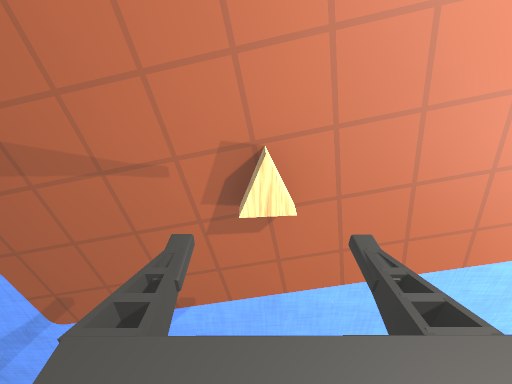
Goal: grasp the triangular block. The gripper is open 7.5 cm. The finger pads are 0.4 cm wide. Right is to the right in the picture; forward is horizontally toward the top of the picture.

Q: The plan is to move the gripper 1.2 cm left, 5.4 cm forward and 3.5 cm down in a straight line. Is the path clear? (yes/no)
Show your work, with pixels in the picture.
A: Path of the gripper's tip: (272, 239) to (247, 109)
Height above the table: 5.9 cm to 2.4 cm
Nothing is in the way.
Answer: yes
